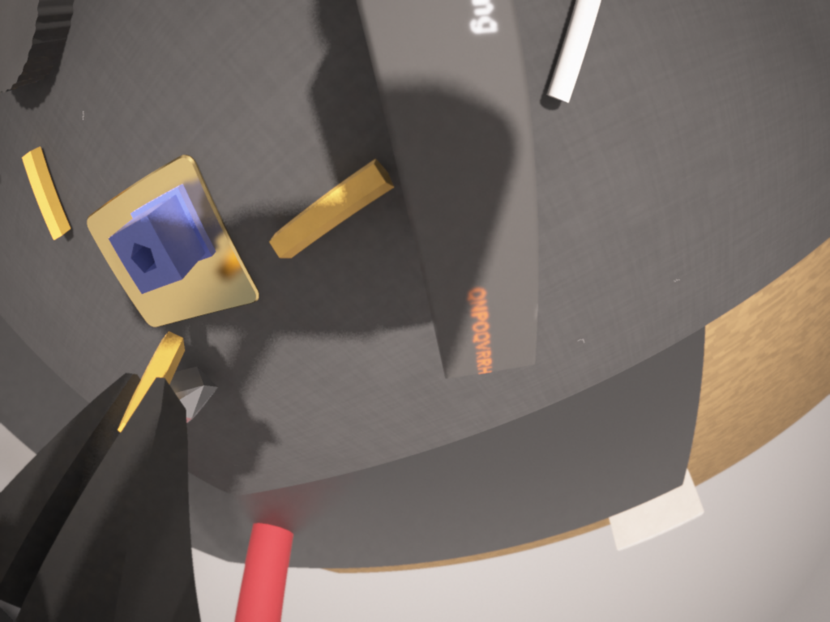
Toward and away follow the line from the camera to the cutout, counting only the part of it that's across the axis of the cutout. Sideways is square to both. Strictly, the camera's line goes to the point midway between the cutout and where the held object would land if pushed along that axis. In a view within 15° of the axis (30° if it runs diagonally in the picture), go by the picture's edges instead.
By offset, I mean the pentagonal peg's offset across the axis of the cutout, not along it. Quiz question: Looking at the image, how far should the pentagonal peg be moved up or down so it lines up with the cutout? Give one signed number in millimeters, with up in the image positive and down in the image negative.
+27.9 mm

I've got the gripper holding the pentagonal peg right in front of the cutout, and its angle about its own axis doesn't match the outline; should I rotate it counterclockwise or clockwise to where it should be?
Rotate it 13° counterclockwise.

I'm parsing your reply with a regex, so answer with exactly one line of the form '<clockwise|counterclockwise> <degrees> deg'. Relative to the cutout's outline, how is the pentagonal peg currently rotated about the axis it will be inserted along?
clockwise 13 deg

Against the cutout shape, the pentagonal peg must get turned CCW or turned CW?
CCW

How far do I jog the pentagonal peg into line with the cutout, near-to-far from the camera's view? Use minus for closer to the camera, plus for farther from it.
-19.1 mm

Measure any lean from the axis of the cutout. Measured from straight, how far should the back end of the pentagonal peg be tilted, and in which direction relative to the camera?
9°, away from the camera

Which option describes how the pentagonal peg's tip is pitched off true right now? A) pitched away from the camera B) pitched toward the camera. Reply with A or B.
A

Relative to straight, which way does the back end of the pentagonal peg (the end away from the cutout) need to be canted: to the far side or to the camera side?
Far side
